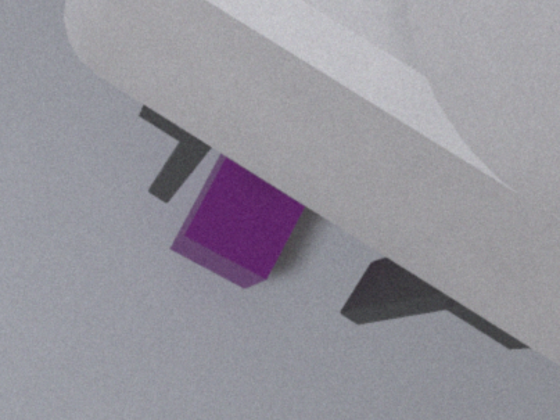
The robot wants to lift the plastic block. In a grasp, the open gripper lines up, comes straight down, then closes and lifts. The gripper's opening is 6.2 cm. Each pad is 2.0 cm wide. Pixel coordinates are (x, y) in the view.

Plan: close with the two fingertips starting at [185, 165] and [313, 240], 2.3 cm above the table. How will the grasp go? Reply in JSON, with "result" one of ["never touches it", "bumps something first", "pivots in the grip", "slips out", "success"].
{"result": "success"}
